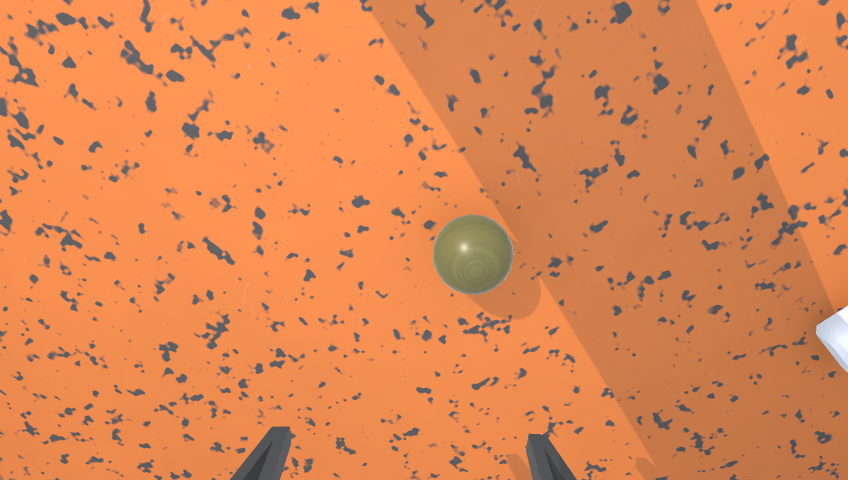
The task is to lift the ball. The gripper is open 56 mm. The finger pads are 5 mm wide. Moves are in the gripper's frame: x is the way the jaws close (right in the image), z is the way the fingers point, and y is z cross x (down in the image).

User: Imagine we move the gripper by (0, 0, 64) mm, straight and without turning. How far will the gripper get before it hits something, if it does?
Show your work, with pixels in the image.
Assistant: Path of the gripper's tip: (409, 438) to (414, 302)
Height above the table: 99 mm to 35 mm
Nothing is in the way.
Answer: All the way
